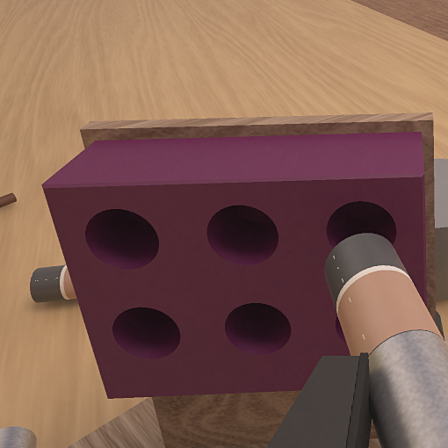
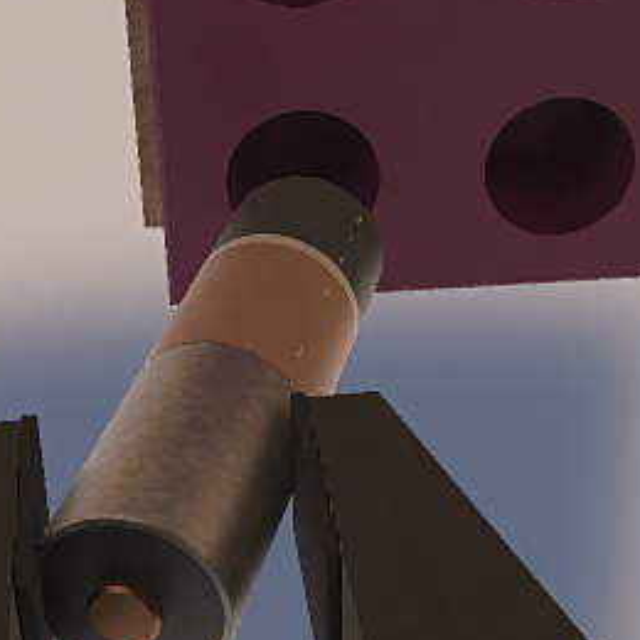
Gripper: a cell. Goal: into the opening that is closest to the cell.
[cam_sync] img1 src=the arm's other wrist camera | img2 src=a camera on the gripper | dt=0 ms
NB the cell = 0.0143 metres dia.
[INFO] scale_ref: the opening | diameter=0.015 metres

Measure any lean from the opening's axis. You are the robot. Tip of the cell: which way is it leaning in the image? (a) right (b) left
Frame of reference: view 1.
b
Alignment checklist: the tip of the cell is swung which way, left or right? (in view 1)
left
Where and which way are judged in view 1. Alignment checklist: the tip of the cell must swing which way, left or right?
right
